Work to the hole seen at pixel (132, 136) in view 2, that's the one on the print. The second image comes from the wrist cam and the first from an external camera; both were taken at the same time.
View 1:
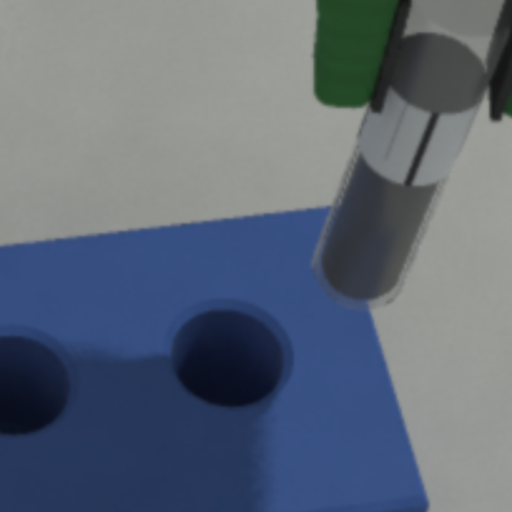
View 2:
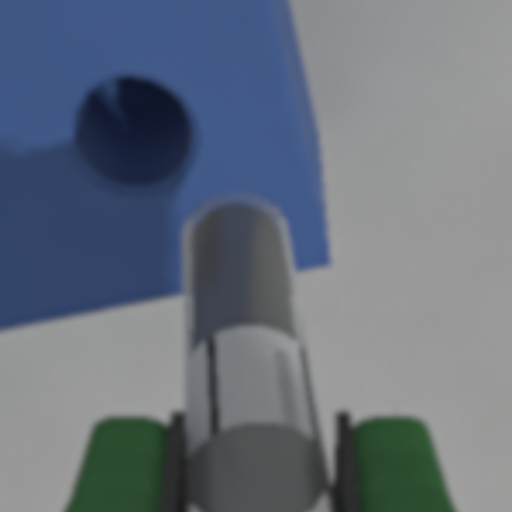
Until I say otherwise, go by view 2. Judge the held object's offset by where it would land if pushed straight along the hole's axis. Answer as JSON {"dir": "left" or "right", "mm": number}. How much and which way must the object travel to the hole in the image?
{"dir": "left", "mm": 11.8}
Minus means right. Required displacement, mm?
11.8 mm
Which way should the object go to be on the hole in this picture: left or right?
left
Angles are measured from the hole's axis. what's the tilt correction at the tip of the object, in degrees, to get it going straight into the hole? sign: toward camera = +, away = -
+2°
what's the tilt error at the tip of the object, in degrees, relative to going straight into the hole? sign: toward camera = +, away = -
-2°
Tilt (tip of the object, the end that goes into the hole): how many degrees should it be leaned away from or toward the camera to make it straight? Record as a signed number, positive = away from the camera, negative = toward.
-2°
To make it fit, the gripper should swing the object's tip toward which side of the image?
Right
